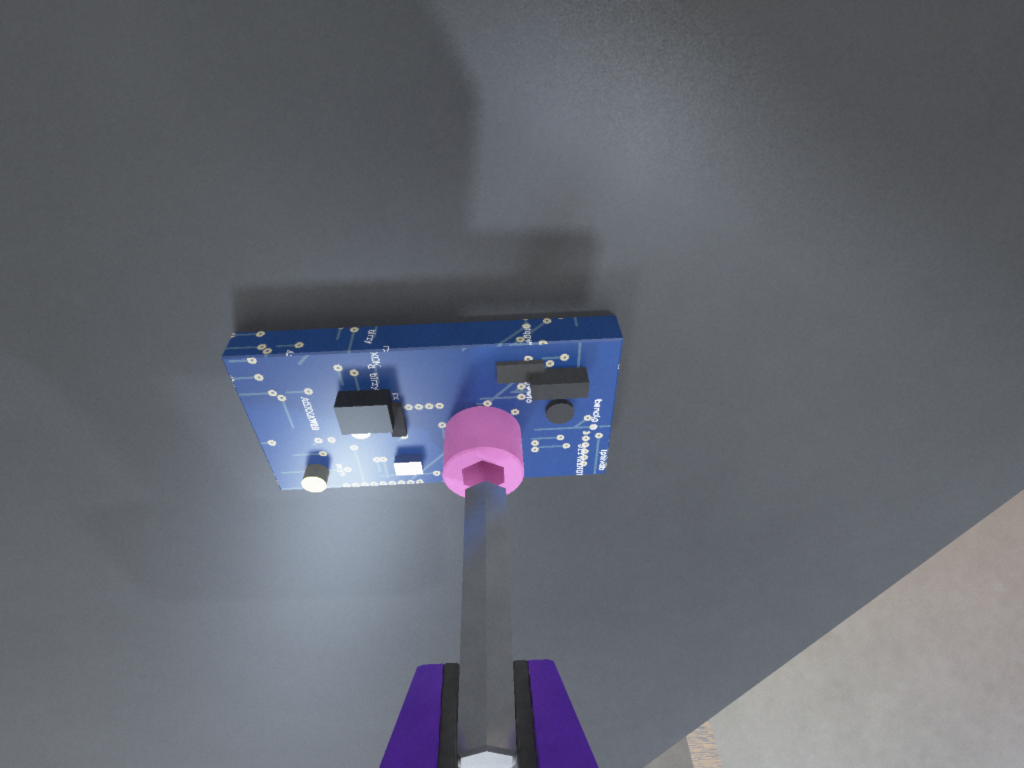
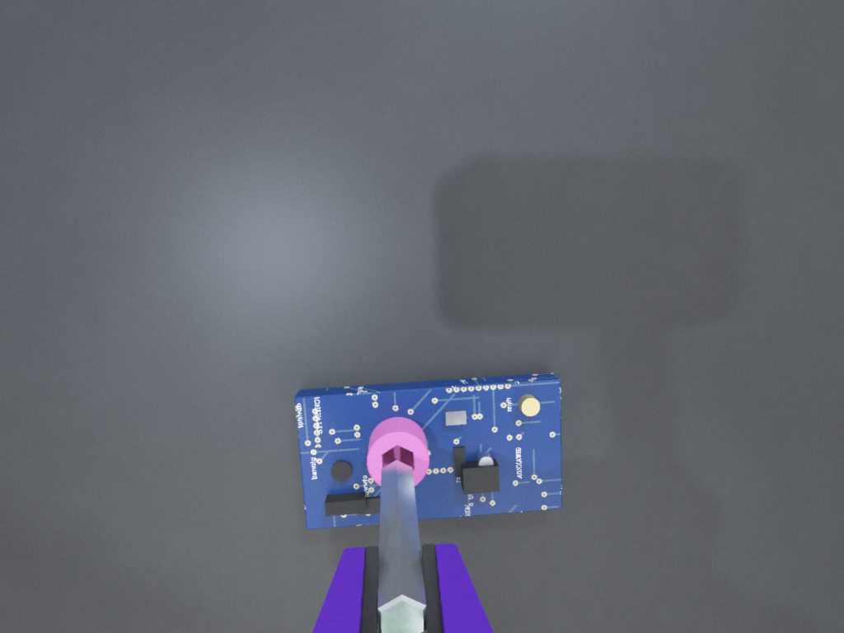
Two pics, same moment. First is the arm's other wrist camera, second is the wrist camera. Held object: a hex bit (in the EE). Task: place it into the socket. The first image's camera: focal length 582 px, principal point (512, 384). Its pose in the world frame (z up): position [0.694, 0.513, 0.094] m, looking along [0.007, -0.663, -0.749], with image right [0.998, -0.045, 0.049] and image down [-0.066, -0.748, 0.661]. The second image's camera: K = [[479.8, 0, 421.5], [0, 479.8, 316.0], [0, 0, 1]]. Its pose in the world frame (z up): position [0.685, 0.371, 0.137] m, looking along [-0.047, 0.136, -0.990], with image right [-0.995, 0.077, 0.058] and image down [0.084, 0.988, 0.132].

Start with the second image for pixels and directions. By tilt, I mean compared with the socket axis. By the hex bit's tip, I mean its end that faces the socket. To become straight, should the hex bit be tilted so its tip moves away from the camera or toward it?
It should be tilted so its tip moves away from the camera.

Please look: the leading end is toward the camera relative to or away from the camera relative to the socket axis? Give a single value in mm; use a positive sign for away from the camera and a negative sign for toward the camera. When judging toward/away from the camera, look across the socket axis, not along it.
+1

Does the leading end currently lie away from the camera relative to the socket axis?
Yes

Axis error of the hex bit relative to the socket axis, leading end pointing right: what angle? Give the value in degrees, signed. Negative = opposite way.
-1

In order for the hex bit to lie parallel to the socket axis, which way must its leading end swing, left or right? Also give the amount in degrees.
1° right

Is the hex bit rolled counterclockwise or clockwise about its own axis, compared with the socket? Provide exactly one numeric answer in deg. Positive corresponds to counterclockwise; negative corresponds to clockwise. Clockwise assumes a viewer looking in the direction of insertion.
-2
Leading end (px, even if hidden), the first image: (485, 494)
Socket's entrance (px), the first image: (483, 476)
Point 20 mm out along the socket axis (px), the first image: (484, 567)
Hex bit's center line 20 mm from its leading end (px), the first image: (486, 589)
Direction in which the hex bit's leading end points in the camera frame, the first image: [-0.04, -0.62, 0.78]
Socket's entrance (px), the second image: (398, 462)
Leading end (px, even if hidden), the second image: (396, 475)
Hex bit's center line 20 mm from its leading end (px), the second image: (398, 524)
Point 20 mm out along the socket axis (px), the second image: (399, 502)
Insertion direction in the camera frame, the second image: [-0.06, -0.13, 0.99]
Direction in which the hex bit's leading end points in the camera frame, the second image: [-0.07, -0.18, 0.98]
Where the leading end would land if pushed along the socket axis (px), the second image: (396, 465)
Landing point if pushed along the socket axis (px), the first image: (485, 472)
